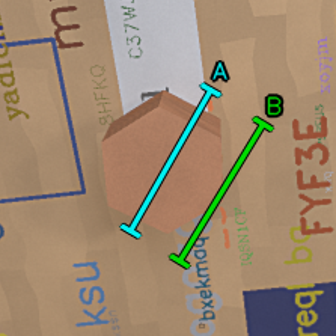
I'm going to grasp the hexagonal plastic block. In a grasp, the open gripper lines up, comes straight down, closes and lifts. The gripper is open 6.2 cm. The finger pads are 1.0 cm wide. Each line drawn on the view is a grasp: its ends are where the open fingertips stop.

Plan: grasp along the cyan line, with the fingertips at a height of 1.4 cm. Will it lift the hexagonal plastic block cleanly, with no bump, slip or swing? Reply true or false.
true
